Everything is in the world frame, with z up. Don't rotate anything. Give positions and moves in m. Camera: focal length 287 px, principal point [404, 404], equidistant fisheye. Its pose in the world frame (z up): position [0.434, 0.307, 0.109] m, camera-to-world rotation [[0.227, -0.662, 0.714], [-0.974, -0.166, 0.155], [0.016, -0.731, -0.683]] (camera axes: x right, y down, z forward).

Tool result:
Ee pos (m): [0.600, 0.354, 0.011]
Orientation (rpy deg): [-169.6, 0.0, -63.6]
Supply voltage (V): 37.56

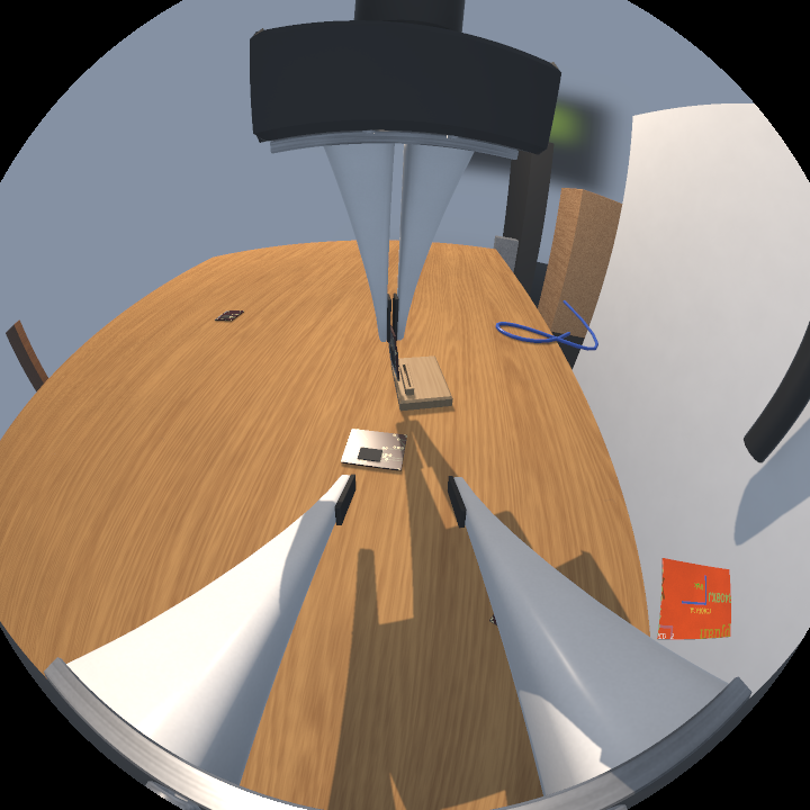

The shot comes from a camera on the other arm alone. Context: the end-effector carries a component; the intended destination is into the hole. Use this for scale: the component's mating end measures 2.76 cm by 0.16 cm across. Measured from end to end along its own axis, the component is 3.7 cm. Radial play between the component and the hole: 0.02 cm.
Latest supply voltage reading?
37.56 V
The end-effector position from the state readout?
[0.600, 0.354, 0.011]
